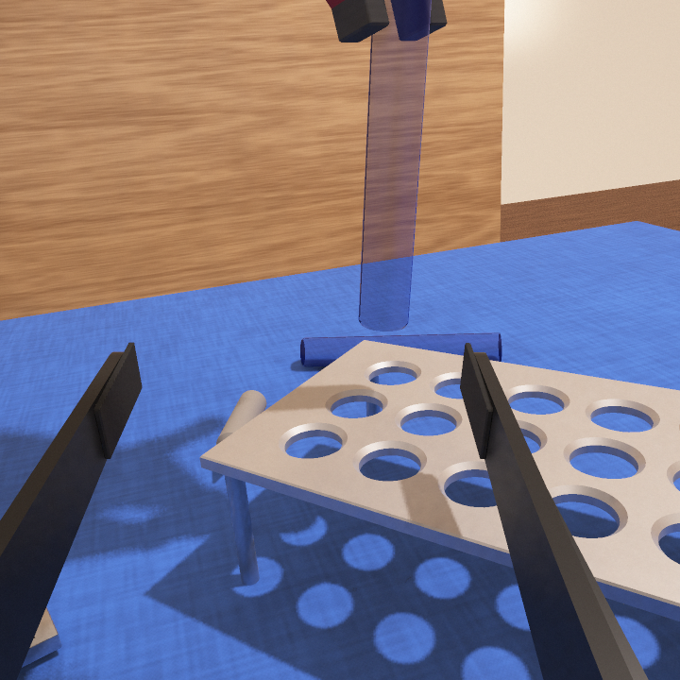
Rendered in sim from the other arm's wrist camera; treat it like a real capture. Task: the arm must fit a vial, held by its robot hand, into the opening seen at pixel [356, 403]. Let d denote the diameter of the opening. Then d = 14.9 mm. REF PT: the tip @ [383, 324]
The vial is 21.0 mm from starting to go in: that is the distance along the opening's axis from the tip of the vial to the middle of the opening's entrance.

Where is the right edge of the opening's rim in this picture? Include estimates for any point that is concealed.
[382, 401]
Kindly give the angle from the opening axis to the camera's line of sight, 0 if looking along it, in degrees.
63°
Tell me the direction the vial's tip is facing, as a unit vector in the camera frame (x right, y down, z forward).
[-0.03, 0.94, 0.35]
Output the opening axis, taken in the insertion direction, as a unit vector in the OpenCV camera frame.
[0.07, 0.93, 0.37]
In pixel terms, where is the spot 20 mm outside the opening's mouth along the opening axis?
[351, 337]
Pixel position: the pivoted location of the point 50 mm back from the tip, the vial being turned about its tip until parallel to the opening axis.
[373, 135]
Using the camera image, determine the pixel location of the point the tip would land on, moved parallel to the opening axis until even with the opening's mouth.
[386, 392]
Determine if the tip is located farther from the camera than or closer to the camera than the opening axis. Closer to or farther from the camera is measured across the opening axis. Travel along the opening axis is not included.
farther
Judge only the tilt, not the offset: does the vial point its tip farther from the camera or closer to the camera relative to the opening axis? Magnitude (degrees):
closer, 2°
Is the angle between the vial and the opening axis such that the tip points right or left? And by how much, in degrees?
left, 6°
